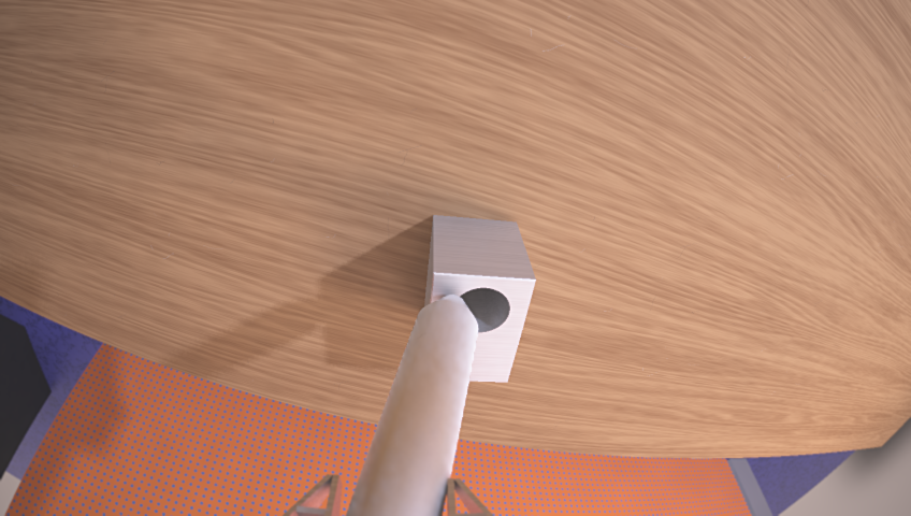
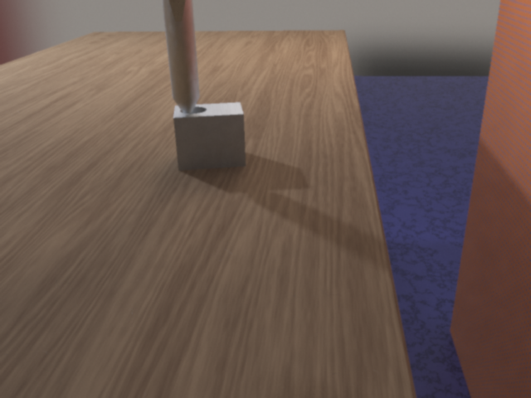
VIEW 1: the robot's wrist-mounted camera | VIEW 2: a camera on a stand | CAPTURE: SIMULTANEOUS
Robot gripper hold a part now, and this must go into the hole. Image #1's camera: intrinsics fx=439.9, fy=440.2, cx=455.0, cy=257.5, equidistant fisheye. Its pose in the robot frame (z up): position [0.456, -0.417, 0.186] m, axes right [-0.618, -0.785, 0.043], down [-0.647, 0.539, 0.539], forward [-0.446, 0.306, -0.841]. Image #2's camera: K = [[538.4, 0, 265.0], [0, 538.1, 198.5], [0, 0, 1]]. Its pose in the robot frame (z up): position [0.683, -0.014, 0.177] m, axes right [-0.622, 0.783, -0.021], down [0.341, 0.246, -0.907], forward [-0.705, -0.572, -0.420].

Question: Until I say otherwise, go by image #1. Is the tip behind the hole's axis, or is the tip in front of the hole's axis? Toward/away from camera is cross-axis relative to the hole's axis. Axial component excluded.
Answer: In front
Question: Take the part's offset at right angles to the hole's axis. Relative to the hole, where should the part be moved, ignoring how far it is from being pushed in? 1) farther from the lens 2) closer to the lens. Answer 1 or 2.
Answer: 1
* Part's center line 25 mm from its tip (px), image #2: (185, 84)
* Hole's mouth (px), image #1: (481, 311)
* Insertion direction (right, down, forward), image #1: [-0.04, -0.54, 0.84]
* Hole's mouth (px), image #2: (193, 110)
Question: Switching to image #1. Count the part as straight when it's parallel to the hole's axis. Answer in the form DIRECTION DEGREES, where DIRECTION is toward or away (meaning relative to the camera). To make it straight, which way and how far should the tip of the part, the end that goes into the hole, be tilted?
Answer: toward 2
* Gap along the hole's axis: 2.8 mm
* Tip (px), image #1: (453, 304)
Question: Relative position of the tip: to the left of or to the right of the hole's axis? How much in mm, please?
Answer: 11.0 mm left
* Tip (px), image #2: (187, 111)
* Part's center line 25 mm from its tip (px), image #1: (441, 346)
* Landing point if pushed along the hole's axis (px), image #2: (187, 114)
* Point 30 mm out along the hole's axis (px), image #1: (488, 364)
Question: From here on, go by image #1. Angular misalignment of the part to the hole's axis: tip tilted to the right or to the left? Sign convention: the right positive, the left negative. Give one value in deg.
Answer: +11
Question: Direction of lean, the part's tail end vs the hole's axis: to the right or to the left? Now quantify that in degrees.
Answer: 11° left
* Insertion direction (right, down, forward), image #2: [0.02, 0.91, 0.42]
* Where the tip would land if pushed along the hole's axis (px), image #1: (452, 299)
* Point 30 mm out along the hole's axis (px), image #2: (190, 76)
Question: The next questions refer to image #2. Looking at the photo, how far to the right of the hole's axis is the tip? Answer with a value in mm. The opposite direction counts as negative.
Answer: -5.3
